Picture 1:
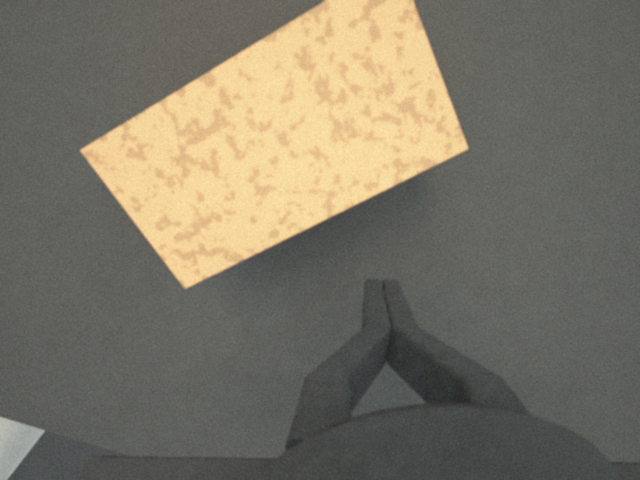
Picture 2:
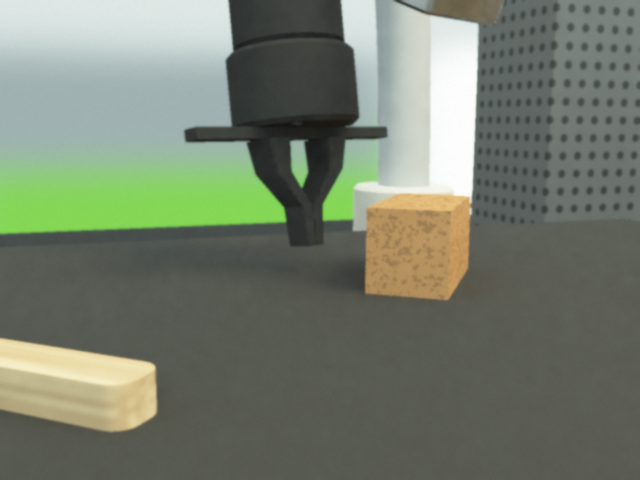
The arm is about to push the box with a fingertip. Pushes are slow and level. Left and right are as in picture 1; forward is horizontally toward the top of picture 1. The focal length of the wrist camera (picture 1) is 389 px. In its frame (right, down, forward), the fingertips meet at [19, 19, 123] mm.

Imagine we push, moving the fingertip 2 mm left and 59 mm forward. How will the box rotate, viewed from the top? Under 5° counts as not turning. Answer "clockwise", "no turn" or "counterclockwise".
counterclockwise
